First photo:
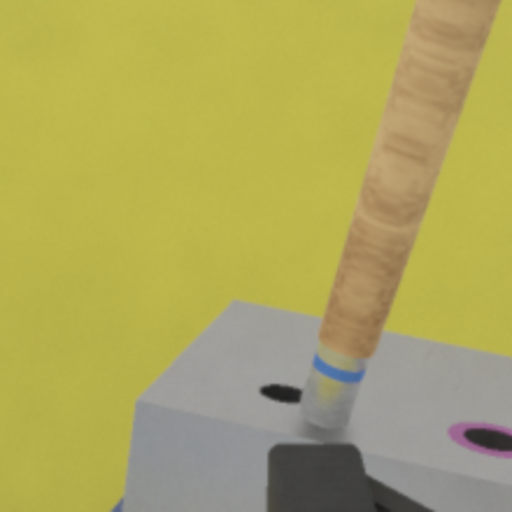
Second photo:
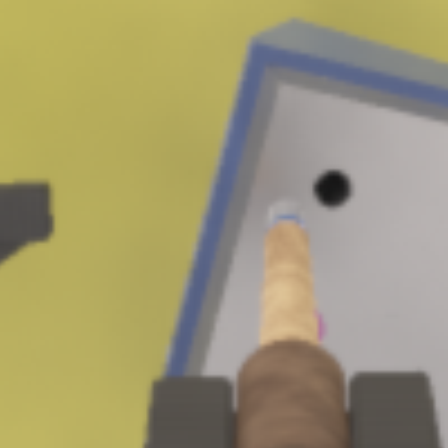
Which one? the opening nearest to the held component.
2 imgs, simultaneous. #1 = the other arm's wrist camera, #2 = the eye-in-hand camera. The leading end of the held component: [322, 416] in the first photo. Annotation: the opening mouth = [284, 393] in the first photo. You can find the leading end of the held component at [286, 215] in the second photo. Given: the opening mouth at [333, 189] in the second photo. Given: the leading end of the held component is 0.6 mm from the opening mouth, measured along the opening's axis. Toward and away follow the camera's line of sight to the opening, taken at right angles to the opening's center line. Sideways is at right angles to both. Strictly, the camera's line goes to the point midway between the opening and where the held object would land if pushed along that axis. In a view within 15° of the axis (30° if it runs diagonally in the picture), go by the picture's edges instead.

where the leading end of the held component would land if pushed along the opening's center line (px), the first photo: [322, 421]
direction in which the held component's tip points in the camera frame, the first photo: [-0.25, 0.92, 0.29]
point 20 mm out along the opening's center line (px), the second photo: [361, 232]
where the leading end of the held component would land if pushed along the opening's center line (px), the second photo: [285, 214]
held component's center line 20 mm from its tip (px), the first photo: [383, 229]
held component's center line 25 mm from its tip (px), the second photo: [288, 301]
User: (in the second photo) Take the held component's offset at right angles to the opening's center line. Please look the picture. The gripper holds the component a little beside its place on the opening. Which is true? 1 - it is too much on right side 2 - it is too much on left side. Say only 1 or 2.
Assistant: 2
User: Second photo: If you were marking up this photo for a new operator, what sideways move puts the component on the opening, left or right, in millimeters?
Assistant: Right, 7 mm
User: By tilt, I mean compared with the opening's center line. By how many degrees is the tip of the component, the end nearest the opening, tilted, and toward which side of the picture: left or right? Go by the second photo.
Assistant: 10° to the right
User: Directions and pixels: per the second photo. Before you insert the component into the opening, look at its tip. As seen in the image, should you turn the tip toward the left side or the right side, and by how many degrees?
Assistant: The left side, 10 degrees
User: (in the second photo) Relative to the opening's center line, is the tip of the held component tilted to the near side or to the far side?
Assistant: near side
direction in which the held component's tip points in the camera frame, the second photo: [-0.01, -0.46, 0.89]
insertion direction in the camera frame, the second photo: [-0.14, -0.33, 0.93]
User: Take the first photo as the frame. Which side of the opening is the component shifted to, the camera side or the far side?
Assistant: The camera side, 6 mm.
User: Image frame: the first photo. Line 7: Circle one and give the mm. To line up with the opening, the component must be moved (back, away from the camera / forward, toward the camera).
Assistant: Back, away from the camera, 6 mm
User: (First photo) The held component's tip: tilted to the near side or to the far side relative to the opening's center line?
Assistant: far side
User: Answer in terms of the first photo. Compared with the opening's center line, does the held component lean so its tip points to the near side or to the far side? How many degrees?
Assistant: 7° to the far side
